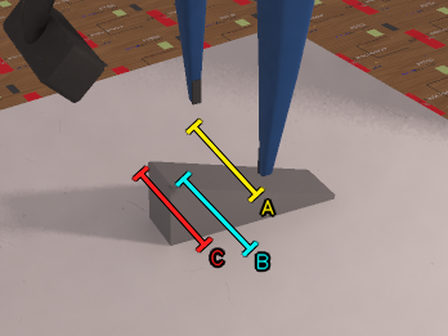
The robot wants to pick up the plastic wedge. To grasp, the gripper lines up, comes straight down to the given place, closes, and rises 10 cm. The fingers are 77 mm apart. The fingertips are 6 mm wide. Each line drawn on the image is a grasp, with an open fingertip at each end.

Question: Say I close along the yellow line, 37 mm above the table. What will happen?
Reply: The fingers miss it, and close on air.
